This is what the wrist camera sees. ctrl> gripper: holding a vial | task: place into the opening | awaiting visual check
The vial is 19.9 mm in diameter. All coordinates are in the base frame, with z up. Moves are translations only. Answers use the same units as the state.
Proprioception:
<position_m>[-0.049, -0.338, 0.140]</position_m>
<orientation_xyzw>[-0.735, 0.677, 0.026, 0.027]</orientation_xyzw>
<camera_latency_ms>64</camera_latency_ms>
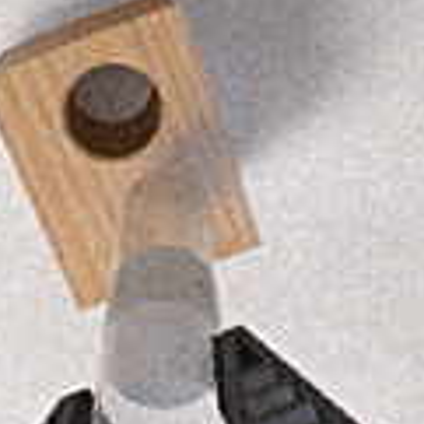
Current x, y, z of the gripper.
[-0.049, -0.338, 0.140]
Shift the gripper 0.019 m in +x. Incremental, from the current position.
[0.019, 0.000, 0.000]
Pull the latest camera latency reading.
64 ms
